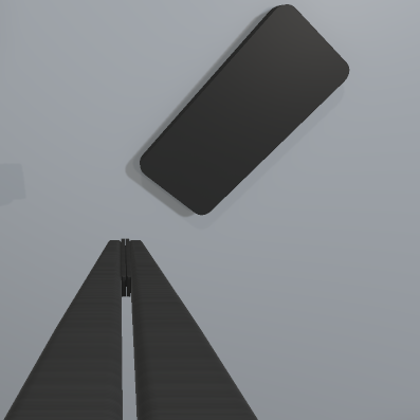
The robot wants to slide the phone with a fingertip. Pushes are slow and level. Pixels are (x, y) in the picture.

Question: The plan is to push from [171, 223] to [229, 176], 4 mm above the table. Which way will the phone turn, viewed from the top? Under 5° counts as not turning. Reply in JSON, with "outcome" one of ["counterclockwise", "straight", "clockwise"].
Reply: {"outcome": "counterclockwise"}
